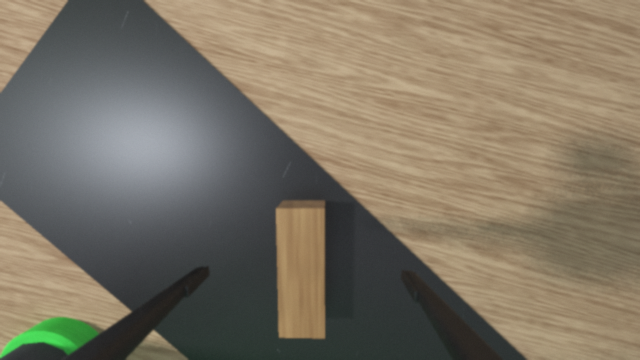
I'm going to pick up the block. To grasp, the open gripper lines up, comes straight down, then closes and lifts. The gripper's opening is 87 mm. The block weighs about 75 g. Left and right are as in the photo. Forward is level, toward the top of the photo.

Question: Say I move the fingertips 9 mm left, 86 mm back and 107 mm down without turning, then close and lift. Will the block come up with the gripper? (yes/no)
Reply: yes

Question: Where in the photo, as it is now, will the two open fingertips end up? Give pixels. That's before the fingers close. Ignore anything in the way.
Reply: (258, 305) and (353, 307)

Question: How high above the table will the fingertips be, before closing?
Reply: 4 mm
